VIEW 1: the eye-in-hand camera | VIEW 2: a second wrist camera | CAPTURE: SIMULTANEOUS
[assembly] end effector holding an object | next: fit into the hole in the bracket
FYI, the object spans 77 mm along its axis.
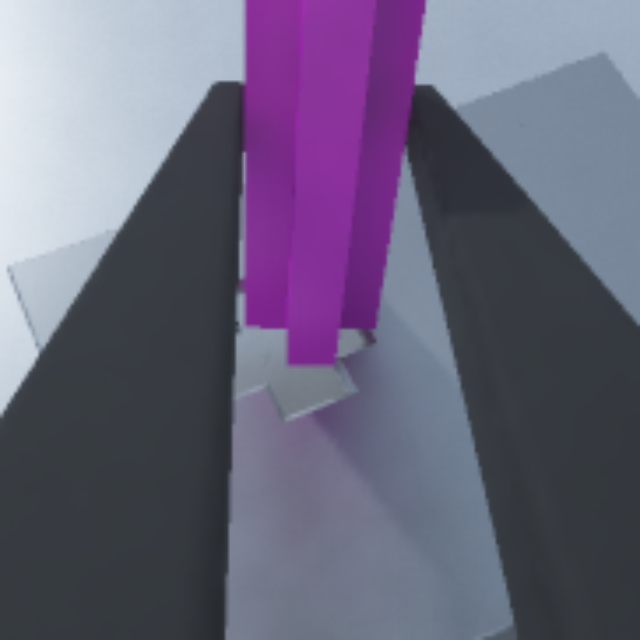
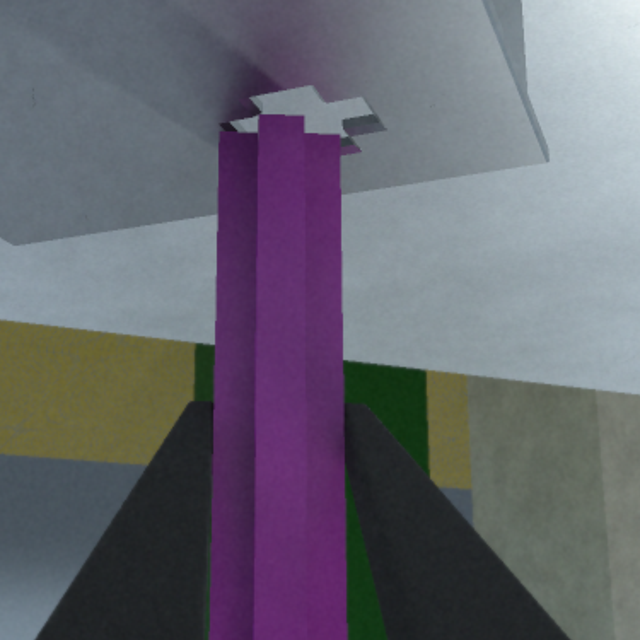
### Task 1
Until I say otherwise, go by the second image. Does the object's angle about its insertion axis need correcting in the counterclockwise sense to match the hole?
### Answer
Yes.

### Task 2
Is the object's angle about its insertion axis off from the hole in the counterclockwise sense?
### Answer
No.

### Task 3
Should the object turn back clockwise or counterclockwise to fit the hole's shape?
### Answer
counterclockwise

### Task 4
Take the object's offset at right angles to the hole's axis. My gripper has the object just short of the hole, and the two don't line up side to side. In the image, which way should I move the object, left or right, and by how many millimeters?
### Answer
Right, 3 mm

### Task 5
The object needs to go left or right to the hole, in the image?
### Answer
Right

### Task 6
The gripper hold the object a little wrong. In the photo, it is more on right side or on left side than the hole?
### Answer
Left side

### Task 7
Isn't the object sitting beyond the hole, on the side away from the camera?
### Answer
Yes

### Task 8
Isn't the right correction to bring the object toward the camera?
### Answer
Yes

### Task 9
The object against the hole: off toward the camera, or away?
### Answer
away
